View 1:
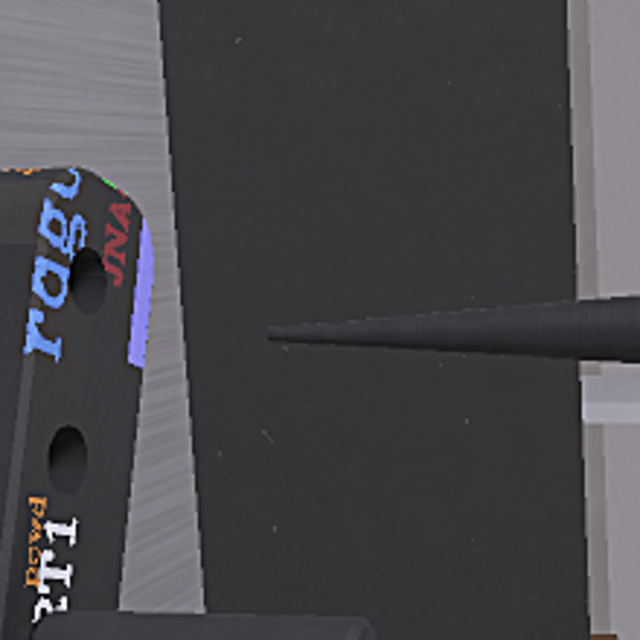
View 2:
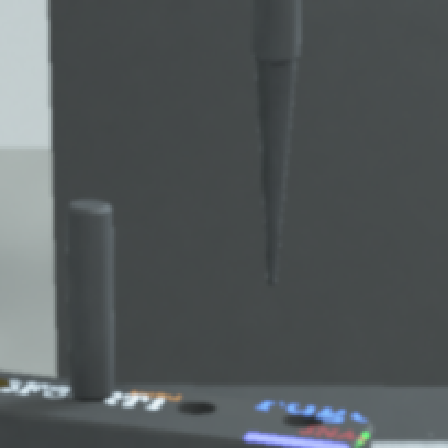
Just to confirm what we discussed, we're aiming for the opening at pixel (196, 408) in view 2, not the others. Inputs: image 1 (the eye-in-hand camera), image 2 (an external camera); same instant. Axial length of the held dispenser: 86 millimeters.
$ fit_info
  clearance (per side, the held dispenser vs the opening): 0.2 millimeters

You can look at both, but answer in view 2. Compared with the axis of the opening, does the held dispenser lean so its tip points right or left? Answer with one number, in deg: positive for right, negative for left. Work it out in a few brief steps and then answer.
Tip at (271, 284)
50 mm back along its center line: (275, 35)
If it were straight, that would be at (276, 31)
The difference has a component of 0.9 px left
At about 5.23 px/mm, that's 0.9 / 5.23 = 0.2 mm
Its back end leans asin(0.2 / 50) = 0° that way
Answer: 0
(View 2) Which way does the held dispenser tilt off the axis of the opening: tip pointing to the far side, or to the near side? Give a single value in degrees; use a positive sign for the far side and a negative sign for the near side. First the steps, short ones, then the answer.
If it were straight, the held dispenser would be seen about 75° from end-on
It's seen about 70° from end-on
Its back end leans 75 - 70 = 5° to the near side, so its tip points to the far side
Answer: 5
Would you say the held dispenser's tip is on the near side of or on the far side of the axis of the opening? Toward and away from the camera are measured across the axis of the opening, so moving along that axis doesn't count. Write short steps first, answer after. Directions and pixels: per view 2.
View 2: tip at (271, 284), opening at (196, 408)
View 1: tip at (269, 334), opening at (68, 460)
Let g be the gap along the axis, d the offset away from view 2's camera, and s the offset to the right in view 2
s ≈ 15.2 mm
In view 2 it looks 25.1 mm out along the axis: 0.95 g + 0.32 d - 0.01 s = 25.1
In view 1 it looks 22.0 mm out along the axis: 0.85 g - 0.53 d - 0.08 s = 22.0
Solving: g = 26.8 mm, d = -0.8 mm
Answer: near side
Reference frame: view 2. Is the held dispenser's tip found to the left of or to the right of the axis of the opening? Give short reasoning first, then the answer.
Tip at (271, 284), opening at (196, 408)
Gap along the axis ≈ 26.9 mm
Pushed straight in, it lands at (269, 410)
Its miss has a component of 73.3 px right
Scale that way ≈ 4.84 px/mm
Offset = 73.3 / 4.84 = 15.1 mm
Answer: right
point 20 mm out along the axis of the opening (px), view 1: (218, 460)
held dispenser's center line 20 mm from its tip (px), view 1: (432, 332)
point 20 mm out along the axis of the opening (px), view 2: (196, 314)
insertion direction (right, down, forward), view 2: [-0.03, 0.91, 0.42]
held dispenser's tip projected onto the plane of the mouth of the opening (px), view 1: (64, 337)
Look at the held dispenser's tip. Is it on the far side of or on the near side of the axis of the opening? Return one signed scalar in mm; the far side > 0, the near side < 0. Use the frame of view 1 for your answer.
-0.7
